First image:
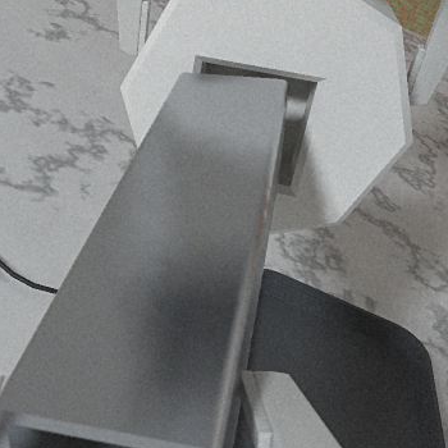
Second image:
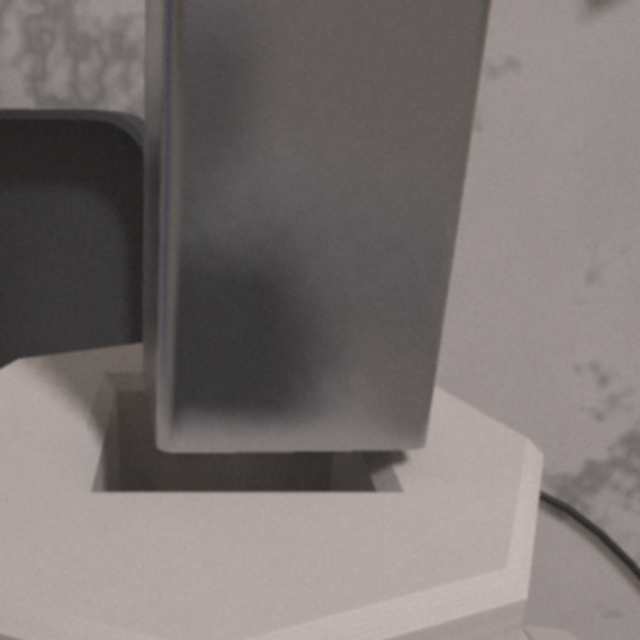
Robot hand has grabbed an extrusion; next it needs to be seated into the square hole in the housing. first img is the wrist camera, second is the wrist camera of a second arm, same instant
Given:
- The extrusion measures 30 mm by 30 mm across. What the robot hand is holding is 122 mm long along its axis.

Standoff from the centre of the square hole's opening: 2.4 mm
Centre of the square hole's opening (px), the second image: (230, 423)
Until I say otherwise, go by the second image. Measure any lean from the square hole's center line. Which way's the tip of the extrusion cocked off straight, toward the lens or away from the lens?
Toward
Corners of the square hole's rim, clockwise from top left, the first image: (201, 63), (317, 84), (290, 189), (183, 168)
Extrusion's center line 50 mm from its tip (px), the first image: (198, 221)
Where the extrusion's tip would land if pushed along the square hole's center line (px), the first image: (230, 124)
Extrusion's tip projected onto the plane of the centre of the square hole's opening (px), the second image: (269, 424)
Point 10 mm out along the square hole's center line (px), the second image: (231, 346)
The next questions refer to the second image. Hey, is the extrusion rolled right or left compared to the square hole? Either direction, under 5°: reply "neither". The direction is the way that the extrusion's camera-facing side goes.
Right
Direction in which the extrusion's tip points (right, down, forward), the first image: [0.24, -0.54, 0.81]
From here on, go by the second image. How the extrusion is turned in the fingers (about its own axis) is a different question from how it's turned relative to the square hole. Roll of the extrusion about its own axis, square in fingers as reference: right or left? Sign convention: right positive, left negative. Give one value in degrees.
+1
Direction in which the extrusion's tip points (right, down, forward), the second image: [-0.04, 0.92, 0.39]
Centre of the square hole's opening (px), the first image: (247, 128)
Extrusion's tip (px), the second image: (270, 406)
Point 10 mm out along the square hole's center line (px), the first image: (244, 141)
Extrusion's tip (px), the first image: (229, 127)
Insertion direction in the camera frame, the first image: [0.20, -0.48, 0.86]
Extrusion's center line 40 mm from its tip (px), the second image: (295, 43)
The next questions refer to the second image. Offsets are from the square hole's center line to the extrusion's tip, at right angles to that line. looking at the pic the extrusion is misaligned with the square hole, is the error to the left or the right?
to the right
